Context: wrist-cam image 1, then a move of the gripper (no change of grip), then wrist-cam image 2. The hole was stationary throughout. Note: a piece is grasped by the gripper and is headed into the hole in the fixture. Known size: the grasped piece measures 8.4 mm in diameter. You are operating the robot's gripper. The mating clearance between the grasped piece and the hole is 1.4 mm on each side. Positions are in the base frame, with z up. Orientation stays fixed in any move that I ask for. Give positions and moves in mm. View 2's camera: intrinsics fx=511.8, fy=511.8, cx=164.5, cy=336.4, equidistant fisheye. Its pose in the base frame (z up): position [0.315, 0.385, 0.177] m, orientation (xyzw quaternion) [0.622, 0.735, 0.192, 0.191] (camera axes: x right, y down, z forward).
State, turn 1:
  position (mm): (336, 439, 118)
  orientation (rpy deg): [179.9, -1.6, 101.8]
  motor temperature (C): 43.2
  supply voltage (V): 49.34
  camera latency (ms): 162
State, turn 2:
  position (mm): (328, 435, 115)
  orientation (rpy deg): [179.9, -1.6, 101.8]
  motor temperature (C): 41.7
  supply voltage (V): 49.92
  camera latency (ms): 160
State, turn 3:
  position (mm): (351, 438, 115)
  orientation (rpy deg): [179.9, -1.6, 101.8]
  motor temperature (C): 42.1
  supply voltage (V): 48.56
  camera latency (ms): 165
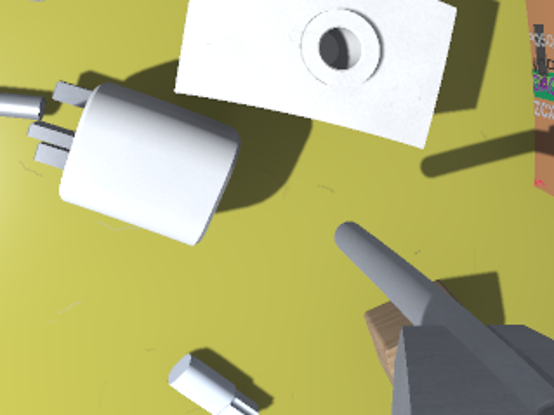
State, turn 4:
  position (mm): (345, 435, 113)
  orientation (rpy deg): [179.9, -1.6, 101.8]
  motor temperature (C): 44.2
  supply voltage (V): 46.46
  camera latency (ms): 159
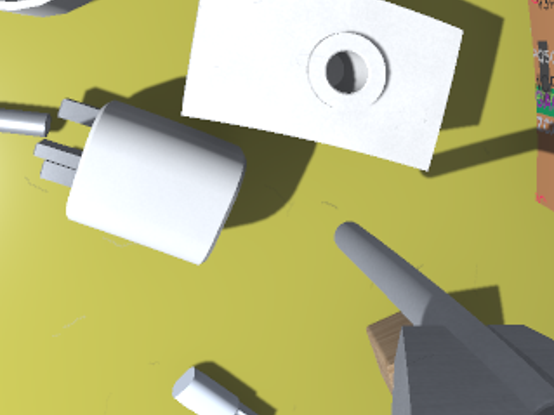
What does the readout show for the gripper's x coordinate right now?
345 mm
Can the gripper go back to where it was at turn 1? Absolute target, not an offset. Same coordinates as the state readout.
(336, 439, 118)
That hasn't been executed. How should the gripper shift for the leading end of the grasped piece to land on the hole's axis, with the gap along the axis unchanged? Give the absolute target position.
(303, 424, 113)
